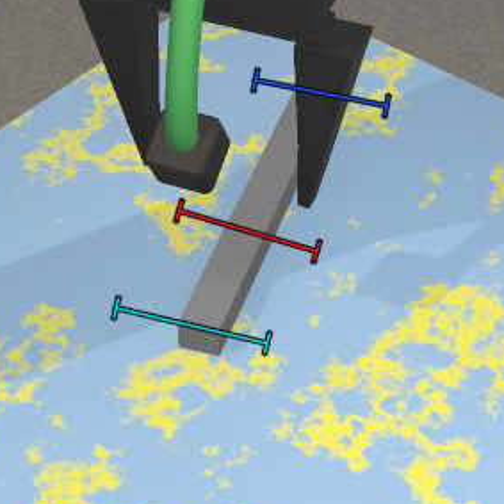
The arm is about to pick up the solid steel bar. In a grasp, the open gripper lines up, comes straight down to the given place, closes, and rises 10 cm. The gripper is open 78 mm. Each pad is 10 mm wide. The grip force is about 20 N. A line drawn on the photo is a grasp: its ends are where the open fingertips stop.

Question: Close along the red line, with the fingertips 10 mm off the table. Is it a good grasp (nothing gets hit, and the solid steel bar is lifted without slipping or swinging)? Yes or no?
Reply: Yes
